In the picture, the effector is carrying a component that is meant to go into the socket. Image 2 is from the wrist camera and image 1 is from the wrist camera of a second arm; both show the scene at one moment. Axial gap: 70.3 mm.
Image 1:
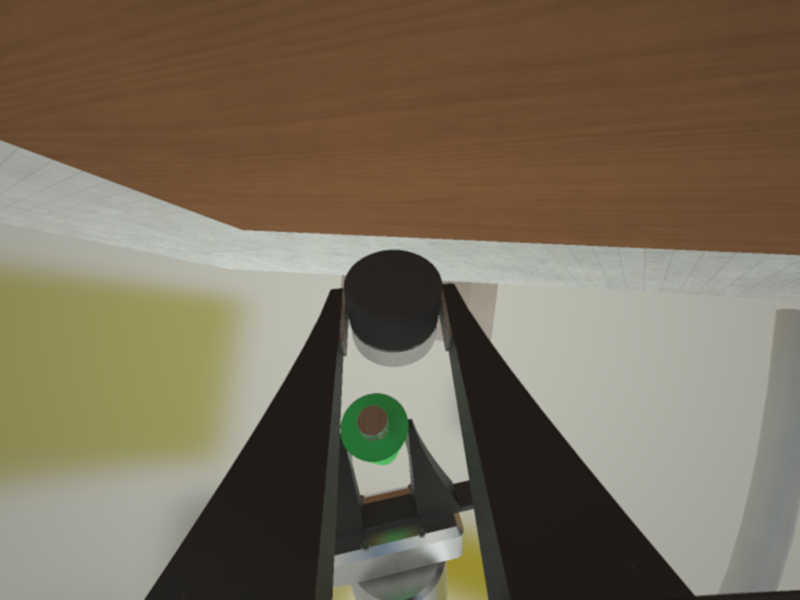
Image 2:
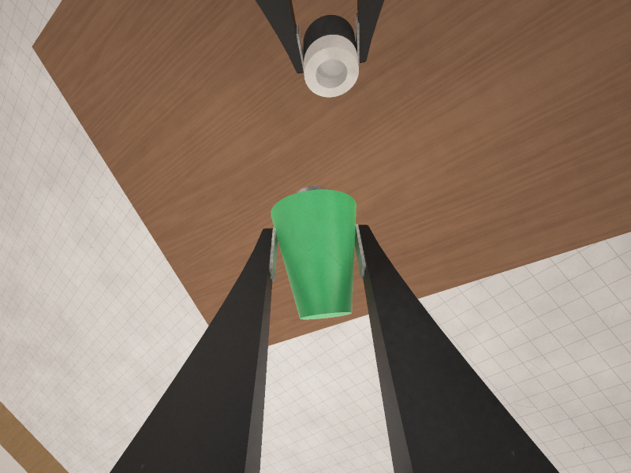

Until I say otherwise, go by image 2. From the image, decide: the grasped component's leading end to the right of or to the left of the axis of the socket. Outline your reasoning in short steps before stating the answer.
Tip at [311, 195], socket at [331, 74]
Gap along the axis ≈ 70.3 mm
Pushed straight in, it lands at [307, 71]
Its miss has a component of 24.2 px to the left
Scale that way ≈ 1.99 px/mm
Offset = 24.2 / 1.99 = 12.2 mm
=> Left
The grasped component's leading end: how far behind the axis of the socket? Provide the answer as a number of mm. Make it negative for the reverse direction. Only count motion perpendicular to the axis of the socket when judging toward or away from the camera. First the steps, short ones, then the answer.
Image 2: tip at [311, 195], socket at [331, 74]
Image 1: tip at [372, 420], socket at [394, 329]
Let g be the gap along the axis, d the offset away from image 2's camera, and s the offset to the right in image 2
s ≈ -12.1 mm
In image 2 it looks 41.4 mm out along the axis: 0.63 g + 0.78 d + 0.05 s = 41.4
In image 1 it looks 43.1 mm out along the axis: 0.56 g - 0.82 d - 0.08 s = 43.1
Solving: g = 70.6 mm, d = -3.2 mm
=> -3.2
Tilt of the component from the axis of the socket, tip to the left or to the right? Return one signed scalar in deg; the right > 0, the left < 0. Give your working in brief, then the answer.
Tip at [311, 195]
30 mm back along its center line: [320, 266]
If it were straight, that would be at [314, 266]
The difference has a component of 5.5 px to the right
At about 2.68 px/mm, that's 5.5 / 2.68 = 2.1 mm
Its tail end leans asin(2.1 / 30) = 4° that way, so its tip points to the left
=> -4
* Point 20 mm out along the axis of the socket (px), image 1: [395, 359]
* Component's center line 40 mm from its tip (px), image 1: [381, 444]
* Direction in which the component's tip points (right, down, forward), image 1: [-0.08, -0.61, -0.78]
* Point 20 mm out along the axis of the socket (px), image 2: [333, 104]
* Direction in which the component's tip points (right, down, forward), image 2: [-0.10, -0.93, 0.35]
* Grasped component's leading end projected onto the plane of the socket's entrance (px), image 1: [358, 341]
